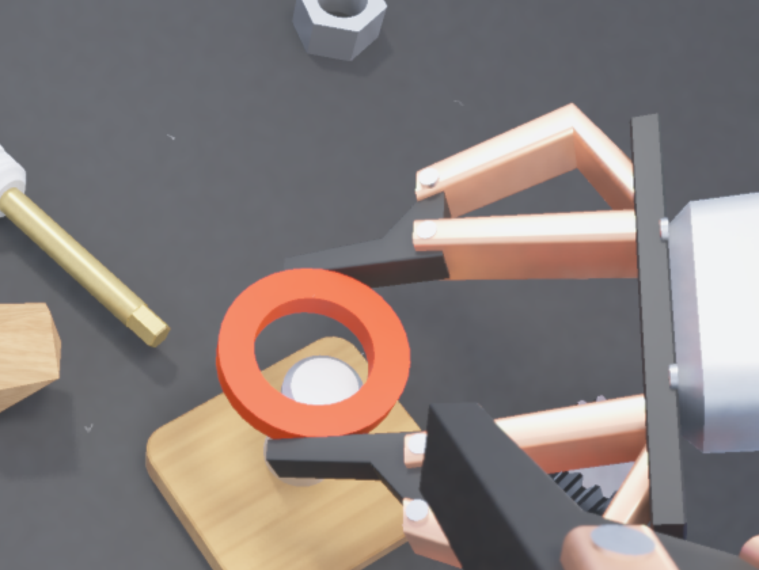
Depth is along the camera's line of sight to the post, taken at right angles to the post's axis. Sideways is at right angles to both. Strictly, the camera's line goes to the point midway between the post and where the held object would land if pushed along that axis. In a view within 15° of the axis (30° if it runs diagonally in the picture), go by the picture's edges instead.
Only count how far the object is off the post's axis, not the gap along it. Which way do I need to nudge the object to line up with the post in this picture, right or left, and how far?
Right, 5.5 mm
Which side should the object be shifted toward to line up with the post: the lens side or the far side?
the lens side
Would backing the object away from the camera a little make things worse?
Yes
